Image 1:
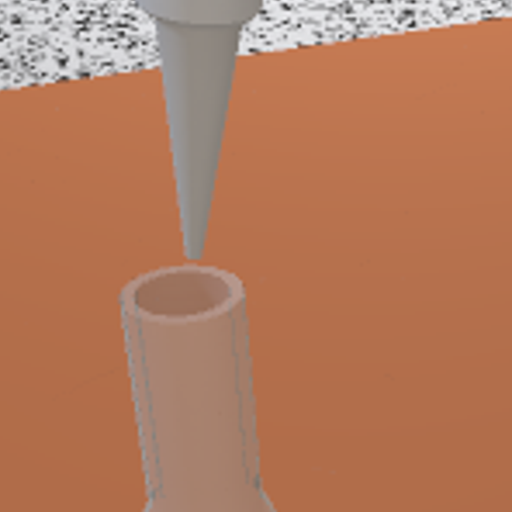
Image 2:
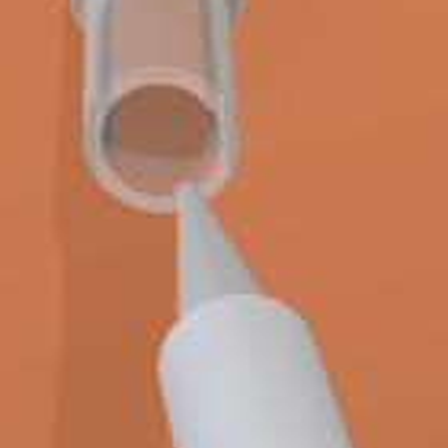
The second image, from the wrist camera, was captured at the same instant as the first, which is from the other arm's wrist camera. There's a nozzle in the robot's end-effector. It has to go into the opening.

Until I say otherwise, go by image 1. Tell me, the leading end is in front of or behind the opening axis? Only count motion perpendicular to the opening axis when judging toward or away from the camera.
in front
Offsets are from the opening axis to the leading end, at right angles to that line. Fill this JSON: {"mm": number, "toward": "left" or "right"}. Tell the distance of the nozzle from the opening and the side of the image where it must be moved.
{"mm": 2.3, "toward": "left"}
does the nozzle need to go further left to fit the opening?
yes
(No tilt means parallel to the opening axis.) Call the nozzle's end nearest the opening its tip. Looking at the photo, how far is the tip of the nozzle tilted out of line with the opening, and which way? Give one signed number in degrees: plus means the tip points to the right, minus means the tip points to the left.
-7°
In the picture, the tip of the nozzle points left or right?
left
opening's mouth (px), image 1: (182, 293)
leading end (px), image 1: (193, 256)
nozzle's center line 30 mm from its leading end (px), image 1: (198, 49)
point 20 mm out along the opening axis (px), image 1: (167, 165)
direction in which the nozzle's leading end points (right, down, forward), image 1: [-0.09, 0.77, 0.63]
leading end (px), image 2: (186, 190)
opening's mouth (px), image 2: (161, 141)
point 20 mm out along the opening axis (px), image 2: (164, 228)
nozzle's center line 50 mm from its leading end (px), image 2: (261, 444)
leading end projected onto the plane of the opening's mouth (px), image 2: (184, 160)
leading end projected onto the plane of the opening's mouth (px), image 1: (198, 300)
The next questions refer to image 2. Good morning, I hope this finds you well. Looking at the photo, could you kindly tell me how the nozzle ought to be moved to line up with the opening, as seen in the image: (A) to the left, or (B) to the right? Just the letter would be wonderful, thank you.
A
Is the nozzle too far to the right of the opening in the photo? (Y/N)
Y
